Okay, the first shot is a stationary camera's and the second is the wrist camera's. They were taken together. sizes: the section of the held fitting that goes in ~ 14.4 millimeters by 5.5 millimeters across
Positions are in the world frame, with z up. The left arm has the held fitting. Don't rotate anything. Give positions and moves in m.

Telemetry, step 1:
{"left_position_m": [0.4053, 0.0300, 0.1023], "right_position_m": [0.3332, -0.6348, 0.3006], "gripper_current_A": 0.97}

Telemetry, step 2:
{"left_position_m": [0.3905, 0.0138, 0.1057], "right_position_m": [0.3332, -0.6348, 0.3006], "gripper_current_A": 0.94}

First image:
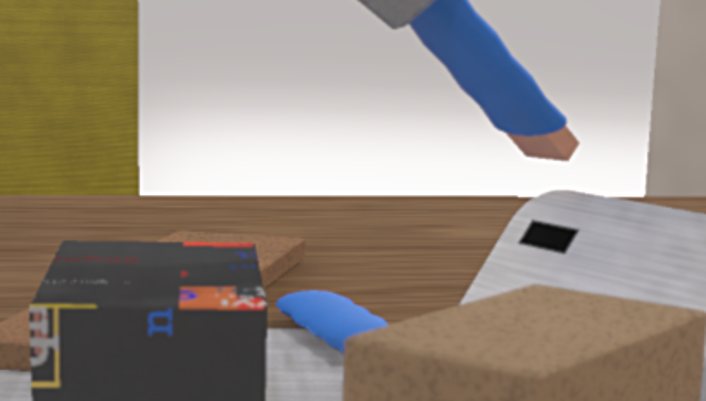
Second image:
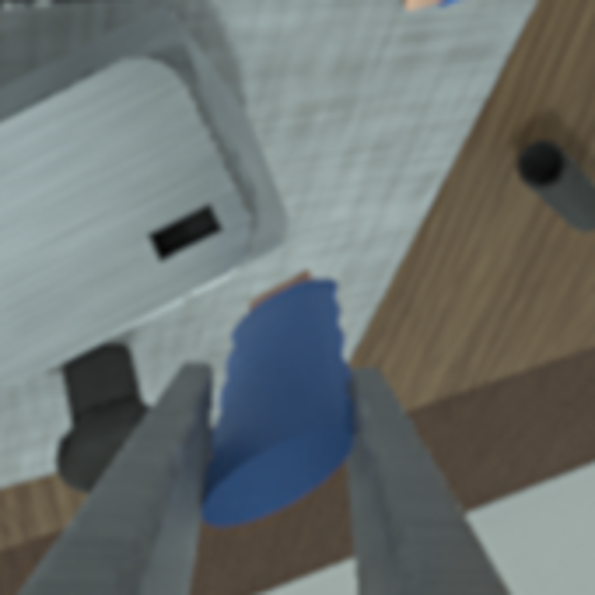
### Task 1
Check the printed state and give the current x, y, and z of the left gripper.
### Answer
[0.3905, 0.0138, 0.1057]
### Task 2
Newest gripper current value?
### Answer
0.94 A
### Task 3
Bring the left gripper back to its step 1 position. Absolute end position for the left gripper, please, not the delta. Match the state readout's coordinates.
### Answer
[0.4053, 0.0300, 0.1023]
